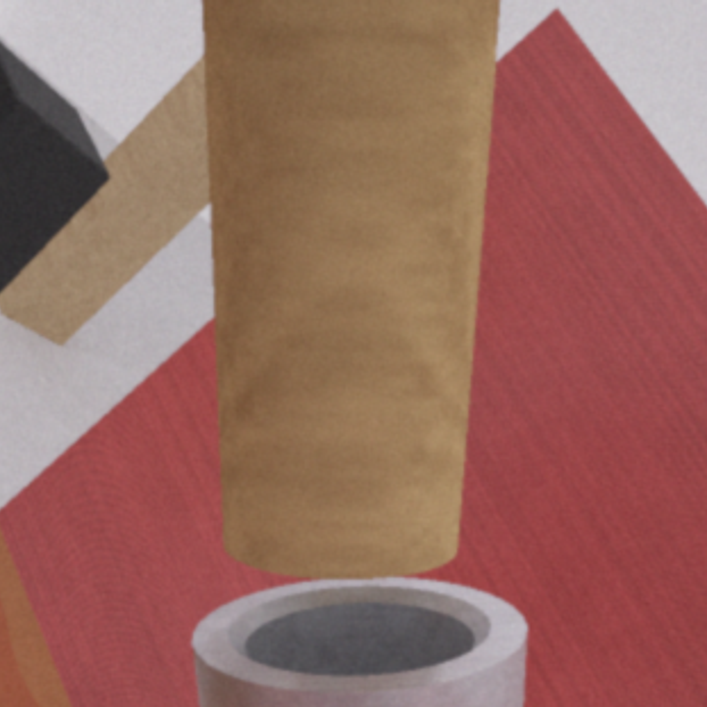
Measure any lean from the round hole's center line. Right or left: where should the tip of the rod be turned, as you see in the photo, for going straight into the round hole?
right
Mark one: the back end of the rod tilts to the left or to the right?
right
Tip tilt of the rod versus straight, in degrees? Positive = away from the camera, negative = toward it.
+2°
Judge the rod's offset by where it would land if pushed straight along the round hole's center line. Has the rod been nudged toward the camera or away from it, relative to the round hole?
Away from it
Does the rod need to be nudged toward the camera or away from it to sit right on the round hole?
Toward it
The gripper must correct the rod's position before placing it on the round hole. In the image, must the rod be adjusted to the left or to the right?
To the right
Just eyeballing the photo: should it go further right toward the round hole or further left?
It should go further right.
